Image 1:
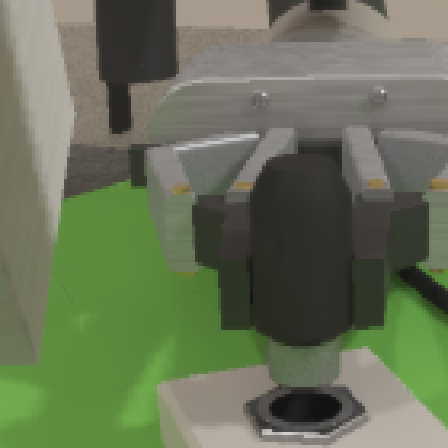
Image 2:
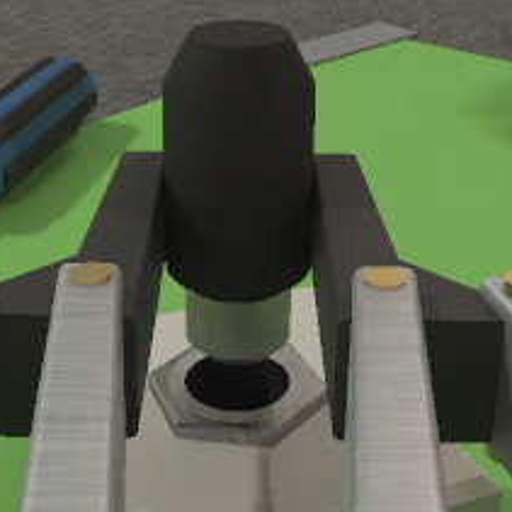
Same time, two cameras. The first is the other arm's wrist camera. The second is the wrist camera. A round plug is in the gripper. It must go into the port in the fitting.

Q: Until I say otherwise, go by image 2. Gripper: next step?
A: It's lined up and straight, so guide it straight in.

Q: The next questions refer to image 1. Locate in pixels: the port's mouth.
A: (305, 407)

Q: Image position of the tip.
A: (304, 381)

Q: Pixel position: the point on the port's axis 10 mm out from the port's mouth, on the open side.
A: (304, 366)

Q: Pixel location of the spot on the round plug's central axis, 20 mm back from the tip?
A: (302, 295)

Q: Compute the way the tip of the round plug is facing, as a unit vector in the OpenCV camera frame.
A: [0.03, 0.90, 0.44]

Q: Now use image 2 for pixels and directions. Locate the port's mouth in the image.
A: (237, 380)

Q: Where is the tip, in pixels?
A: (237, 344)

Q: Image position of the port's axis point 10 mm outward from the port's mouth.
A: (237, 323)

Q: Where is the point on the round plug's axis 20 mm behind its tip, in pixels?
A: (238, 225)

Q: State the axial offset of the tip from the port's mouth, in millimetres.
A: 6.3

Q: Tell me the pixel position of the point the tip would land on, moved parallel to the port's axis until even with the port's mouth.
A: (237, 380)

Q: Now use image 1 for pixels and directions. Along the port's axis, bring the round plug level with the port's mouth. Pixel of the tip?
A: (305, 407)
